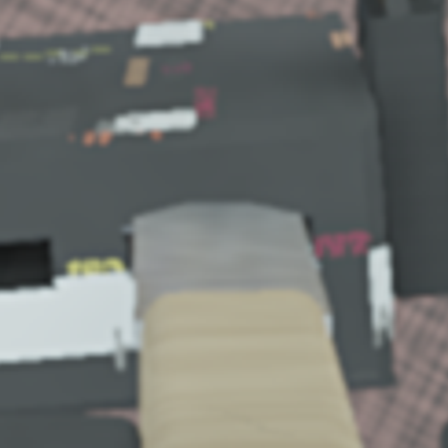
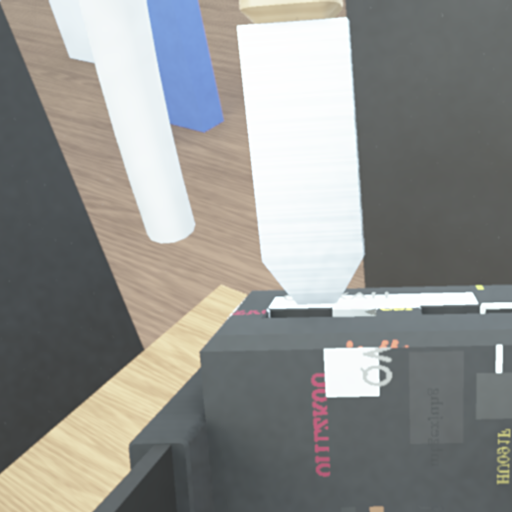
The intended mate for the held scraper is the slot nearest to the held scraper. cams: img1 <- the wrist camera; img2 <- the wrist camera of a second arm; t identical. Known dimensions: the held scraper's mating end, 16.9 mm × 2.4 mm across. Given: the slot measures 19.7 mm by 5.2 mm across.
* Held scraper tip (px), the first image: (215, 209)
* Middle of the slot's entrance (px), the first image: (220, 249)
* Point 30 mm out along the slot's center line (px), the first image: (219, 330)
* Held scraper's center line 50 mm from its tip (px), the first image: (235, 349)
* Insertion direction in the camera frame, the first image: [-0.05, -0.17, 0.98]
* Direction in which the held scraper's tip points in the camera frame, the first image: [-0.08, -0.17, 0.98]
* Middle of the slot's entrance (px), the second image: (321, 311)
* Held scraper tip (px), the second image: (317, 303)
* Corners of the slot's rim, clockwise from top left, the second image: (269, 308), (376, 306), (375, 315), (263, 317)
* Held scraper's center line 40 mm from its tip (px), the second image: (296, 57)
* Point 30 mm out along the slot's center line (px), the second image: (313, 142)
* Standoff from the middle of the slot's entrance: 3.1 mm
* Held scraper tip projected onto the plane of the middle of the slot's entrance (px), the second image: (318, 321)
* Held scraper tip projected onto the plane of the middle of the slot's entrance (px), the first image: (215, 202)

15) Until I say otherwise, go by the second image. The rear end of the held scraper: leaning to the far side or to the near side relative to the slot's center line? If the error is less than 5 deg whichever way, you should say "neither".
neither

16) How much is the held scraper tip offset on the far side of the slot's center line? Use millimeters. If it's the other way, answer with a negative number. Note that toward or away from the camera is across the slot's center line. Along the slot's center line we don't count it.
-5.1

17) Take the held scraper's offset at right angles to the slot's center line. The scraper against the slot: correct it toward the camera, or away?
away

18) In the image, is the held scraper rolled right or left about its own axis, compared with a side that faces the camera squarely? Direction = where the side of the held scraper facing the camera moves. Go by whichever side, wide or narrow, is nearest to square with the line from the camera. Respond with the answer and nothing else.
Left
